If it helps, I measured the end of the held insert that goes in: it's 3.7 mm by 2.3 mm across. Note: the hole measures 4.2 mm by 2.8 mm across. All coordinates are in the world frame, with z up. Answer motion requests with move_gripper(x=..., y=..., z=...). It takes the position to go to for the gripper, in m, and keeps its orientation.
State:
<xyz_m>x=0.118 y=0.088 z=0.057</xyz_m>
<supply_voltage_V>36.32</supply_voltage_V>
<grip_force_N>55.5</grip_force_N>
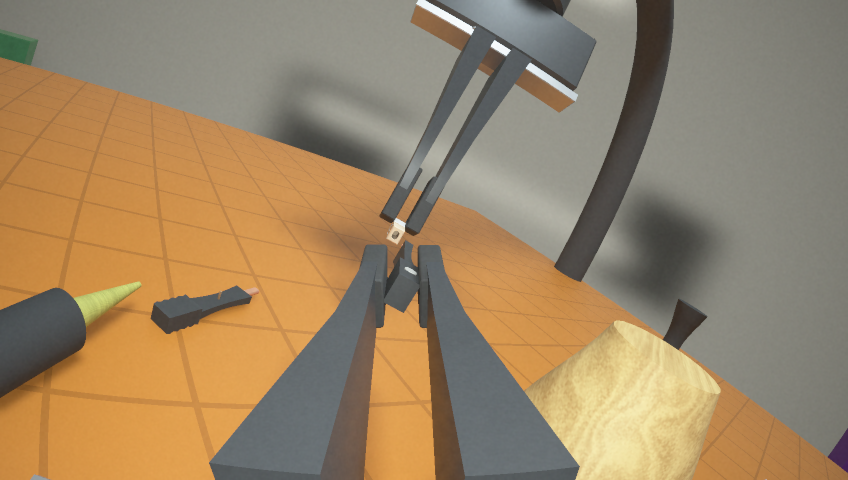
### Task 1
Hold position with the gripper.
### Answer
move_gripper(x=0.118, y=0.088, z=0.057)
